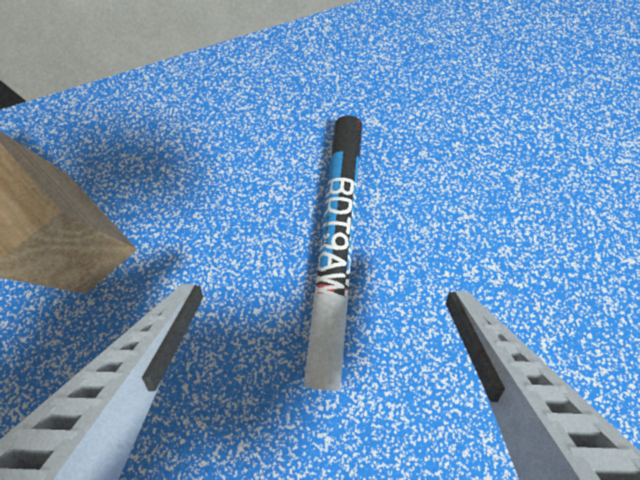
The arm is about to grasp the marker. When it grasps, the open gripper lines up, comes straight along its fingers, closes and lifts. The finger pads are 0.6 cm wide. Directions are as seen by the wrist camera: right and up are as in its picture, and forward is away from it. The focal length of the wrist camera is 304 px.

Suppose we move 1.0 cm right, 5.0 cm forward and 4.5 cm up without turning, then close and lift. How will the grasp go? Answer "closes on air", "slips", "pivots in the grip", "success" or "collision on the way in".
slips
